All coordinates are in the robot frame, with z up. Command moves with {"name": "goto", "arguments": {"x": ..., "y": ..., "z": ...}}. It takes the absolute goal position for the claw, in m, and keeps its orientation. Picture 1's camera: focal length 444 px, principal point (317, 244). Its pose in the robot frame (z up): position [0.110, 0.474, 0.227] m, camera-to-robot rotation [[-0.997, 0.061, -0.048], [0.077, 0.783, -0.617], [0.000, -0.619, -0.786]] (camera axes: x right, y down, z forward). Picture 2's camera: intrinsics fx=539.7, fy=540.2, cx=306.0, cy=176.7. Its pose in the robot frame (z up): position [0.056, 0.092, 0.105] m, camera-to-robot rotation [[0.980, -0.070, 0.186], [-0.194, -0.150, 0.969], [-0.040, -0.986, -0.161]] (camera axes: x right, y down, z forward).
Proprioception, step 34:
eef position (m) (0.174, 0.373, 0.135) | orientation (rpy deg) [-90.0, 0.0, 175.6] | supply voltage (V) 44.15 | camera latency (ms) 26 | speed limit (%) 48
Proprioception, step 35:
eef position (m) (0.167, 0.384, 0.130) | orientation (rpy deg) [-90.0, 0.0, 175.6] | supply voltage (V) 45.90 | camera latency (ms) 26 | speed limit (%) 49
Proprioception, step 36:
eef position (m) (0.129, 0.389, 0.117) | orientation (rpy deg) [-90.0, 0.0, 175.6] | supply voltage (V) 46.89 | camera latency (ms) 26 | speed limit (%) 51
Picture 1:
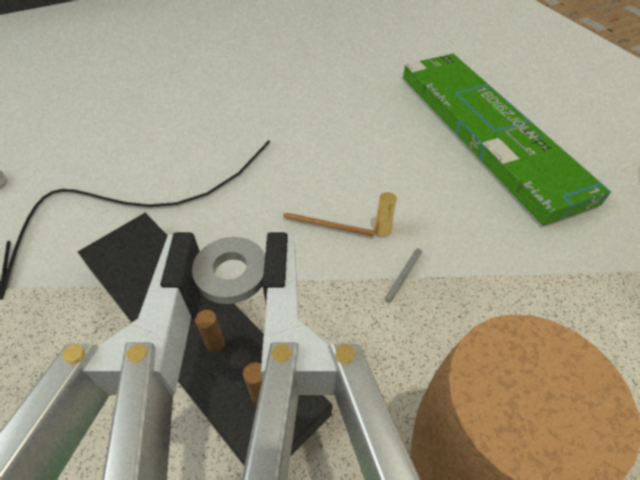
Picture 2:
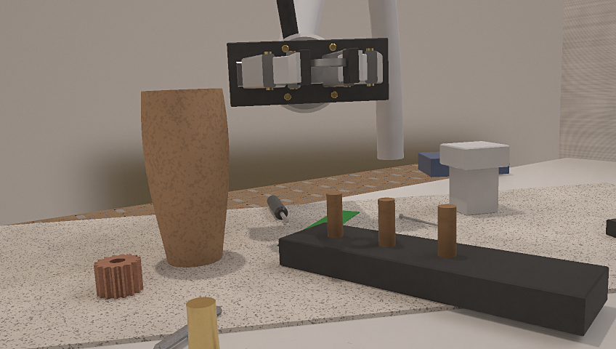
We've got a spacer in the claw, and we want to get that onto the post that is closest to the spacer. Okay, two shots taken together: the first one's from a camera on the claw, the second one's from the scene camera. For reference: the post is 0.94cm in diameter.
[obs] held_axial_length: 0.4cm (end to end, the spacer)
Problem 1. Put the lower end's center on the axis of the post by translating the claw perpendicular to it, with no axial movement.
{"name": "goto", "arguments": {"x": 0.131, "y": 0.390, "z": 0.117}}

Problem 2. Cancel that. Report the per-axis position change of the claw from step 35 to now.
(-0.038, 0.005, -0.013)
